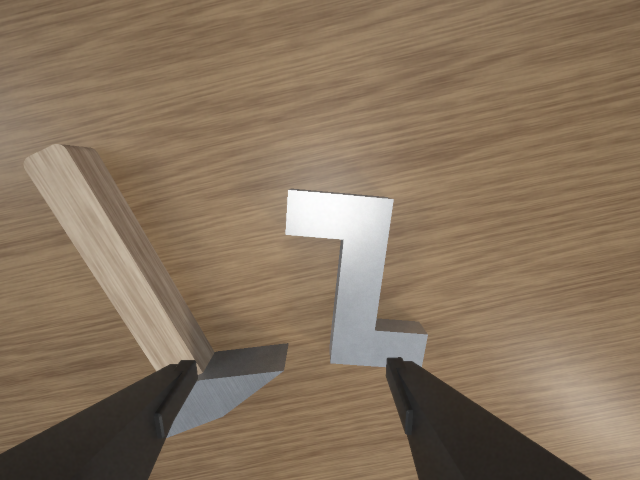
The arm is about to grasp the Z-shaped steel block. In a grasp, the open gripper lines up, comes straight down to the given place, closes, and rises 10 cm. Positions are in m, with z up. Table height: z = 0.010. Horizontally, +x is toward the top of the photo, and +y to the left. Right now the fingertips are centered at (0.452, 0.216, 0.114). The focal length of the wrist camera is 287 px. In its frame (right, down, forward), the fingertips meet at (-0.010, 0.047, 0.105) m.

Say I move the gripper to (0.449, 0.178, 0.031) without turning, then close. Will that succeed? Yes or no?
No
